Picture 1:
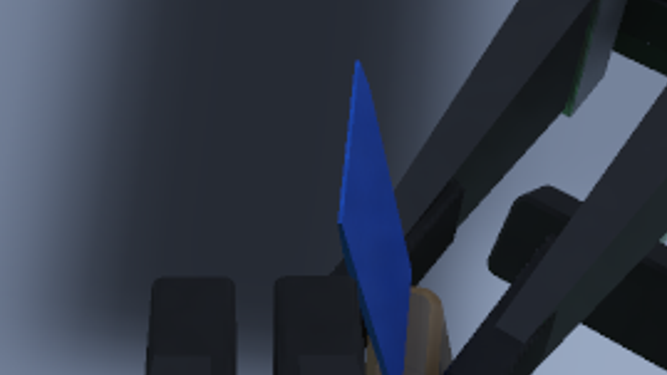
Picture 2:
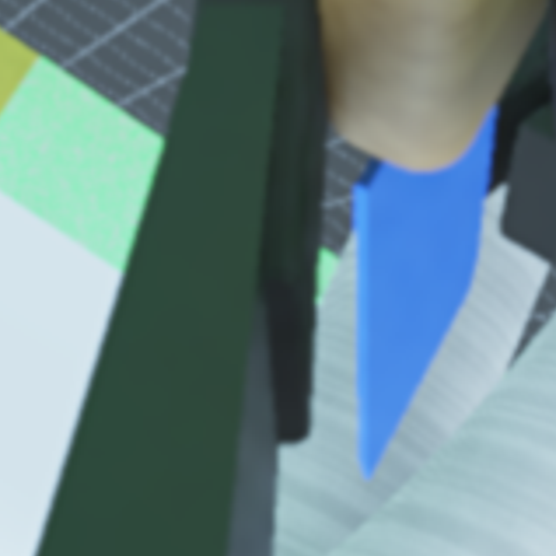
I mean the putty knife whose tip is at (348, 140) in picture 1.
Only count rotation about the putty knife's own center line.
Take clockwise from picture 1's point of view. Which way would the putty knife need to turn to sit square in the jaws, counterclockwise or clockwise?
Clockwise
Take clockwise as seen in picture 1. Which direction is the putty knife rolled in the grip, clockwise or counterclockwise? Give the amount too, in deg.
28 degrees counterclockwise
